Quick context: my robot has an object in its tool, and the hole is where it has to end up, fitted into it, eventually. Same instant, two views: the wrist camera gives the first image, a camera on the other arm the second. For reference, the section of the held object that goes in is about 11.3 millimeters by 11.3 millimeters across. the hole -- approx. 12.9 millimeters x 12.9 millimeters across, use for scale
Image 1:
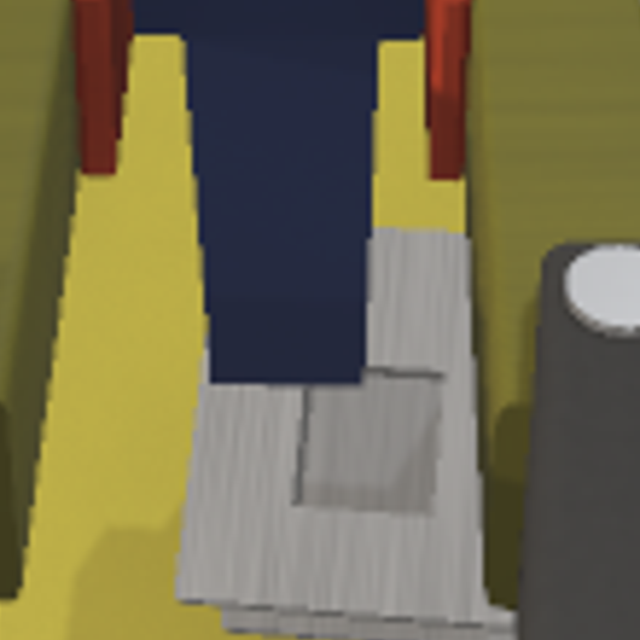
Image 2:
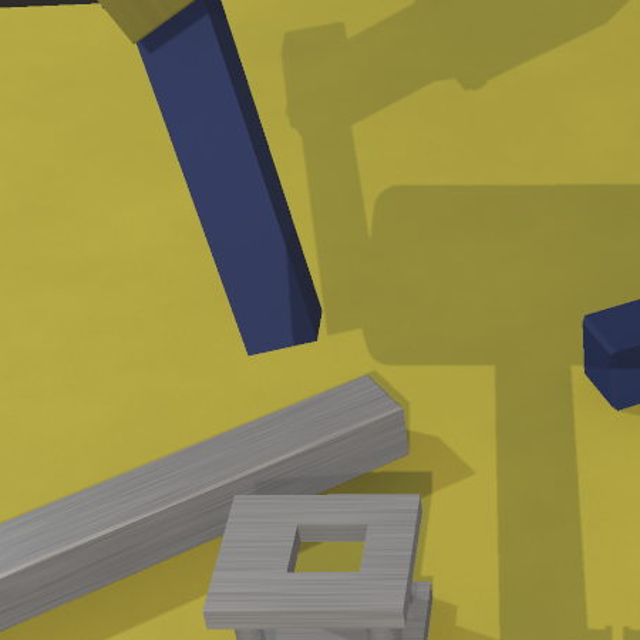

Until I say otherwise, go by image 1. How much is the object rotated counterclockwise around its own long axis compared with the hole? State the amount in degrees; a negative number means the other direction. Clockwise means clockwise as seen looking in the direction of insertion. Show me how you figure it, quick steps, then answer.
Across its tip, its midline runs from (214, 312) to (364, 314)
Matched to the hole, that would run from (214, 305) to (364, 321)
So it's rolled about 6° counterclockwise
Answer: +6

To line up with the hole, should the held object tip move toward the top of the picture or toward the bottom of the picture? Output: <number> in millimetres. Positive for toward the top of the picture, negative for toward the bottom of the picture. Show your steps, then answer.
Tip at (289, 313), hole at (368, 438)
Gap along the axis ≈ 46.2 mm
Pushed straight in, it lands at (372, 428)
Its miss has a component of 9.2 px toward the top of the picture
Scale that way ≈ 11.19 px/mm
Offset = 9.2 / 11.19 = 0.8 mm
Answer: -0.8

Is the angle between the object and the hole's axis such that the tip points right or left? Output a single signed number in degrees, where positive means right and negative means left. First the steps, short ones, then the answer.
Tip at (289, 313)
30 mm back along its center line: (286, 131)
If it were straight, that would be at (212, 207)
The difference has a component of 69.8 px right
At about 15.11 px/mm, that's 69.8 / 15.11 = 4.6 mm
Its upper end leans asin(4.6 / 30) = 9° that way, so its tip points left
Answer: -9

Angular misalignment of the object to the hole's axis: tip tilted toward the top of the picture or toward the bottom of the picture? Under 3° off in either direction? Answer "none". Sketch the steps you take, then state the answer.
Tip at (289, 313)
30 mm back along its center line: (286, 131)
If it were straight, that would be at (212, 207)
The difference has a component of 75.8 px toward the top of the picture
At about 14.97 px/mm, that's 75.8 / 14.97 = 5.1 mm
Its upper end leans asin(5.1 / 30) = 10° that way, so its tip points toward the bottom of the picture
Answer: down
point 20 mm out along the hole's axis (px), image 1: (336, 394)
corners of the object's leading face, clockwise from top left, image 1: (217, 242), (365, 244), (364, 386), (210, 384)
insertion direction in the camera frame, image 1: [0.14, 0.44, 0.89]
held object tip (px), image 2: (285, 333)
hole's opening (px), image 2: (327, 547)
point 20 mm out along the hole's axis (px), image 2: (312, 460)
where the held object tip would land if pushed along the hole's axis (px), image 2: (323, 546)
